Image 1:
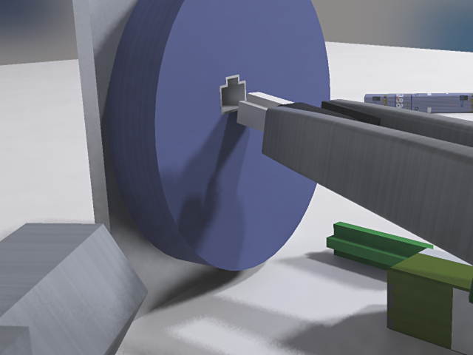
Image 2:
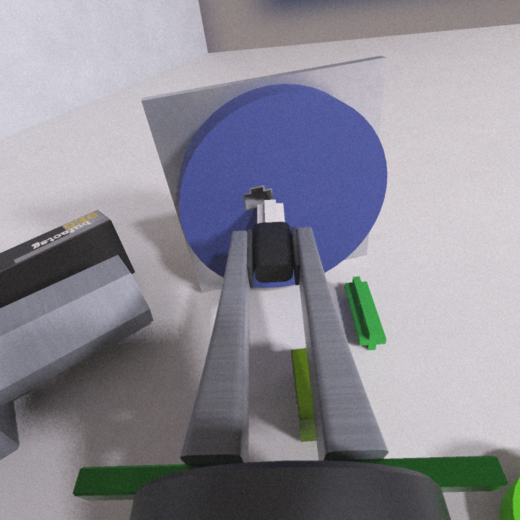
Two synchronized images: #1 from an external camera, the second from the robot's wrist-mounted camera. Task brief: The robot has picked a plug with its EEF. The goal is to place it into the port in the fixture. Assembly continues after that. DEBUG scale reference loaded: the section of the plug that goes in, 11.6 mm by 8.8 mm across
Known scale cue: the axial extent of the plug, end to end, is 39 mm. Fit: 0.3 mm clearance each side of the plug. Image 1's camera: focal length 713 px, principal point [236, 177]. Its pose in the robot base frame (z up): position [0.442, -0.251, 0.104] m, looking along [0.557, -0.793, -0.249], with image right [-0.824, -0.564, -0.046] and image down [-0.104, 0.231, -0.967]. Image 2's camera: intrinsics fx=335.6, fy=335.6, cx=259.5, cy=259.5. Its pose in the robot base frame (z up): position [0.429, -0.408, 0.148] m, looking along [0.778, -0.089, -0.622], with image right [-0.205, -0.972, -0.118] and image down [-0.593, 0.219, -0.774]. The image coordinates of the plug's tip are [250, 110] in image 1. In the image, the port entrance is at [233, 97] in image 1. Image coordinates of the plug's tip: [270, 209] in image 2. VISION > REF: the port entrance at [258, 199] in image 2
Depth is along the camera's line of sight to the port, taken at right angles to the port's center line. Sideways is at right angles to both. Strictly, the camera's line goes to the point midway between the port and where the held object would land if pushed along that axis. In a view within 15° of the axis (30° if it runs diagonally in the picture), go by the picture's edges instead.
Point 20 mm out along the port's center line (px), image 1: [290, 100]
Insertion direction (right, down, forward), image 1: [-0.82, -0.10, 0.56]
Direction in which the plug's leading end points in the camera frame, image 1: [-0.68, -0.29, 0.67]
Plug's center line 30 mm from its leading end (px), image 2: [272, 256]
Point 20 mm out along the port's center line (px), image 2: [268, 221]
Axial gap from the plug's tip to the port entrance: 3.1 mm
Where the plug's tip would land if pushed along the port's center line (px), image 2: [268, 206]
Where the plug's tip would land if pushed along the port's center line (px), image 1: [242, 109]

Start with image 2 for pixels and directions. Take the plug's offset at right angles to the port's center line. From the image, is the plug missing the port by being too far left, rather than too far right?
No

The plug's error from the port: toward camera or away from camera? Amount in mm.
Away from camera, 5.5 mm.

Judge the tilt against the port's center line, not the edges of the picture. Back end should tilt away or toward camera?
toward

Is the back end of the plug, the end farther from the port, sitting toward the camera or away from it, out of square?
Away from it

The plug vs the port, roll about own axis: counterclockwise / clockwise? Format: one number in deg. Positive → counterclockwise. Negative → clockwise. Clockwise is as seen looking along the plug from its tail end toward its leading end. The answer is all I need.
-2

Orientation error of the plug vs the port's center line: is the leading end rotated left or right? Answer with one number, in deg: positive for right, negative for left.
14

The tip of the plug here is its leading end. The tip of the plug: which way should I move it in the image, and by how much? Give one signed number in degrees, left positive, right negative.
14°

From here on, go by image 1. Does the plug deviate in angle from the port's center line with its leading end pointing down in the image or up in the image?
Up

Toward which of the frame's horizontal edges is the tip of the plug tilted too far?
Toward the top edge
